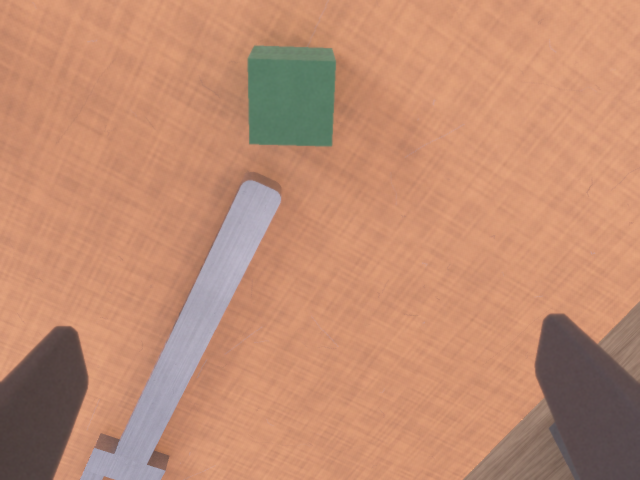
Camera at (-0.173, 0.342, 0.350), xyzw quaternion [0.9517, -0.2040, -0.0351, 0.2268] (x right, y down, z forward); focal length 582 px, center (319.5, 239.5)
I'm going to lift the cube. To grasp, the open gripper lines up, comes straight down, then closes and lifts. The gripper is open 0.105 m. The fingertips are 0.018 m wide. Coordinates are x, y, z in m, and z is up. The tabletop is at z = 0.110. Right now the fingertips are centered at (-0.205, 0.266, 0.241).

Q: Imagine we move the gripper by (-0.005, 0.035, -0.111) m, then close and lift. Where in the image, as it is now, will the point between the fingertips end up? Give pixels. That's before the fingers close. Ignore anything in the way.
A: (257, 104)

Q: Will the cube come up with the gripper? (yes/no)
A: yes

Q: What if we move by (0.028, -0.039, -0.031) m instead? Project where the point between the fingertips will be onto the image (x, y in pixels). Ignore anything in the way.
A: (449, 348)

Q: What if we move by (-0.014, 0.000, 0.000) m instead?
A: (256, 370)

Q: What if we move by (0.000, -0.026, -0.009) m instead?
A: (352, 400)

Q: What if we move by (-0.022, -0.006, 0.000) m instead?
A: (236, 397)

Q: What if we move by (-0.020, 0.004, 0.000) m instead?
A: (226, 365)

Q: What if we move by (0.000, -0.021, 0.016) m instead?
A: (353, 464)

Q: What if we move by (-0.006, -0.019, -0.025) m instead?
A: (318, 351)

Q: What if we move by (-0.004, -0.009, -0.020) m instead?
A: (311, 331)
